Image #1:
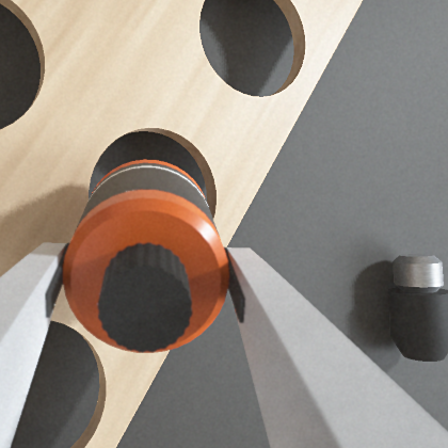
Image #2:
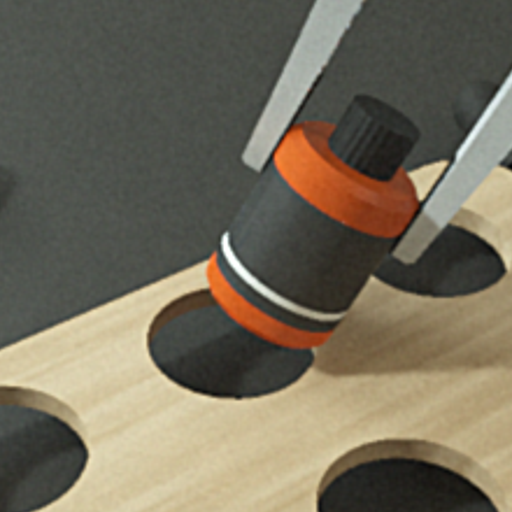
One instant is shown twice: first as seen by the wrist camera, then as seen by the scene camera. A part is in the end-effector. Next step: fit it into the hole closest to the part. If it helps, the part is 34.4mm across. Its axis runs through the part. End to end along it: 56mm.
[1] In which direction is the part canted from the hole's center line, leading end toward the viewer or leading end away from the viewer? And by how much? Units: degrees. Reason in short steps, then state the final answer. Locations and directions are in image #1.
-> Leading end at [147, 217]
50 mm back along its center line: [145, 295]
If it were straight, that would be at [243, 215]
The difference has a component of 89.8 px toward the viewer
At about 4.61 px/mm, that's 89.8 / 4.61 = 19.5 mm
Its rear end leans asin(19.5 / 50) = 23° that way, so its leading end points away from the viewer
Answer: away, 23°
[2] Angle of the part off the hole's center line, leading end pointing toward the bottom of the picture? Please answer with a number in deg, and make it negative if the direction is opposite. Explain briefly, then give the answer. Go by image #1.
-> Leading end at [147, 217]
50 mm back along its center line: [145, 295]
If it were straight, that would be at [243, 215]
The difference has a component of 71.5 px toward the bottom of the picture
At about 5.18 px/mm, that's 71.5 / 5.18 = 13.8 mm
Its rear end leans asin(13.8 / 50) = 16° that way, so its leading end points toward the top of the picture
Answer: -16
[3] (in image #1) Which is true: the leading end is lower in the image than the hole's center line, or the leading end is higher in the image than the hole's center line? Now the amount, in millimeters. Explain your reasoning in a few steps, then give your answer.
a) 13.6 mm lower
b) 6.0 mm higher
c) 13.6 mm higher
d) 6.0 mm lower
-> Leading end at [147, 217], hole at [155, 196]
Gap along the axis ≈ 7.4 mm
Pushed straight in, it lands at [138, 218]
Its miss has a component of 20.1 px toward the bottom of the picture
Scale that way ≈ 3.35 px/mm
Offset = 20.1 / 3.35 = 6.0 mm
Answer: d
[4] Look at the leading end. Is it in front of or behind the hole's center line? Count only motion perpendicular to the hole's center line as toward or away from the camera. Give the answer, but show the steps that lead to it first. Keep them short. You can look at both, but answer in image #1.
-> Image #1: leading end at [147, 217], hole at [155, 196]
Image #2: leading end at [264, 307], hole at [231, 340]
Let g be the gap along the axis, d the offset away from image #1's camera, and s the offset downward in image #1
s ≈ 6.0 mm
In image #1 it looks -3.1 mm out along the axis: 0.4 g + 0.92 d - 0.04 s = -3.1
In image #2 it looks 8.4 mm out along the axis: 0.75 g + 0.16 d + 0.65 s = 8.4
Solving: g = 7.3 mm, d = -6.3 mm
Answer: in front
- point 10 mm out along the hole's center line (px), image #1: [169, 194]
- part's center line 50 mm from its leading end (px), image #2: [373, 138]
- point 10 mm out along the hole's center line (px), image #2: [233, 309]
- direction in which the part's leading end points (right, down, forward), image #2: [-0.45, 0.74, 0.49]
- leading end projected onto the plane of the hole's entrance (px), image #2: [262, 329]
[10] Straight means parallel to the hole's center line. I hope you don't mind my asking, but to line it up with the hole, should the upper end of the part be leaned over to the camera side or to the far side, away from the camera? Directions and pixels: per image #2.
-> Camera side
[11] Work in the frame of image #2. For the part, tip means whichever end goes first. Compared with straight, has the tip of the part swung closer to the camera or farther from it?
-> closer
